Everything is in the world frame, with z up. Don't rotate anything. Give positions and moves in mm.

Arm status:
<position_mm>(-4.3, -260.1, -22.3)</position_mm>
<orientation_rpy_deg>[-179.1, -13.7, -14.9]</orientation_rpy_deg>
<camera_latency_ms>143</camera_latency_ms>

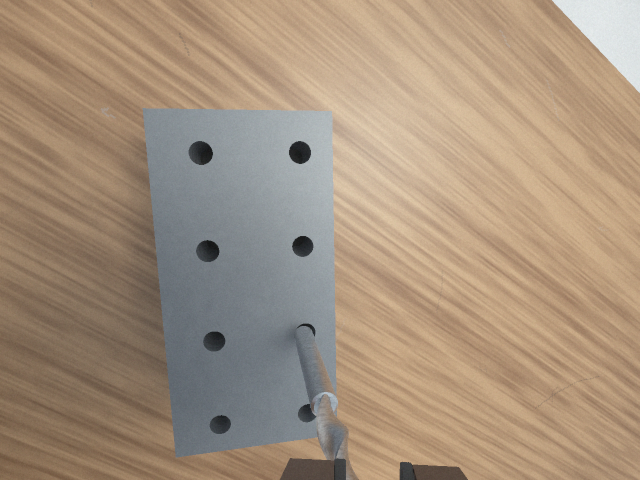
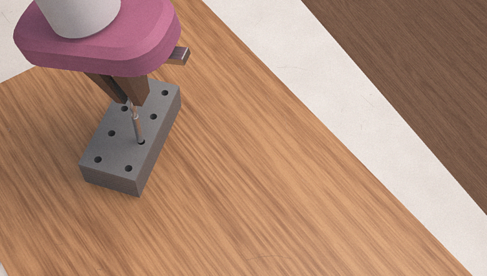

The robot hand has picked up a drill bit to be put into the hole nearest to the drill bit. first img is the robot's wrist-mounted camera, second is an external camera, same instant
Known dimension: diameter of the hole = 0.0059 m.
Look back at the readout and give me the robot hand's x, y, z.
(-4.3, -260.1, -22.3)
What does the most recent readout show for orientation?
[-179.1, -13.7, -14.9]
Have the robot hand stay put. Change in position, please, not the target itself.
(0.0, 0.0, 0.0)
